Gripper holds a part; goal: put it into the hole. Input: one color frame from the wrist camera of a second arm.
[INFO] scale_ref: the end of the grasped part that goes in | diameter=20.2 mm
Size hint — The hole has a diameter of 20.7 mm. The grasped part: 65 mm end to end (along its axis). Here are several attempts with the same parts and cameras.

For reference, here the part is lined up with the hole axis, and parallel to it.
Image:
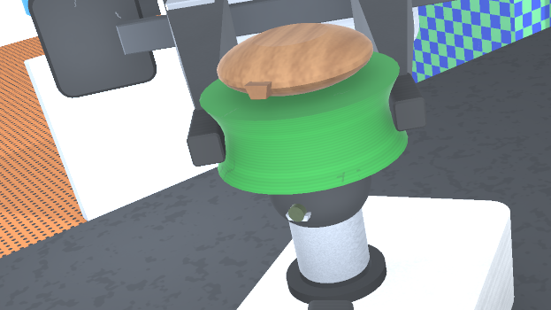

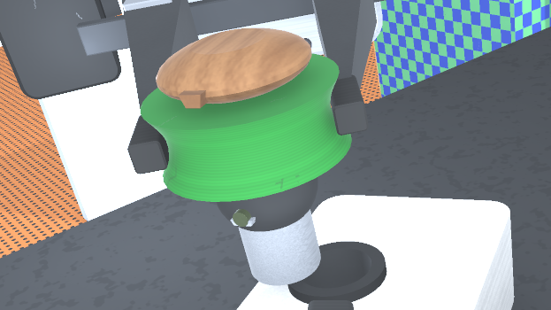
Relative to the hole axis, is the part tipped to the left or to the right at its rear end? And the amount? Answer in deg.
1° left
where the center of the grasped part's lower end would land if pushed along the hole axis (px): [287, 270]
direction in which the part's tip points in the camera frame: [0.14, 0.83, 0.54]
